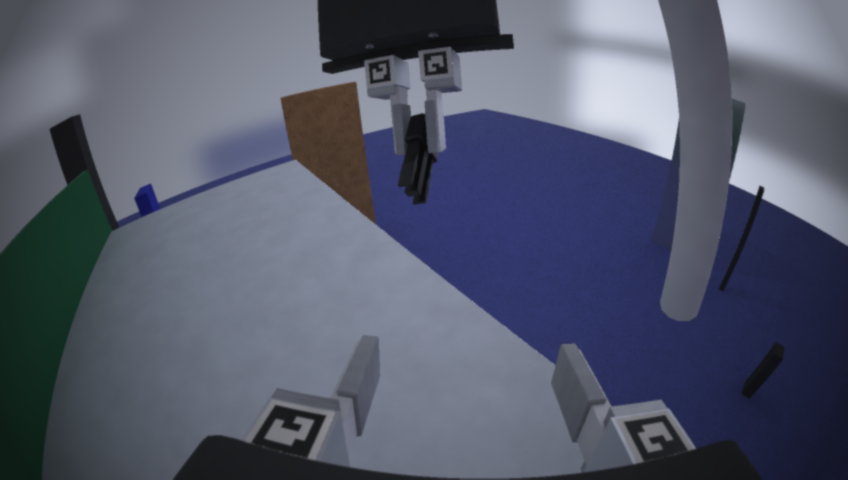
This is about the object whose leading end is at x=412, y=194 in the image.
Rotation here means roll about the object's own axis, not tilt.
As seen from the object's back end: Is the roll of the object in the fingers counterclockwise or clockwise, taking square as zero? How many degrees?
clockwise, 11.1 degrees
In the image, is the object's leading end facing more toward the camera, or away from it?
toward
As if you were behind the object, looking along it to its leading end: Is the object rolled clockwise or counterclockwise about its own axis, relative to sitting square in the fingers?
clockwise
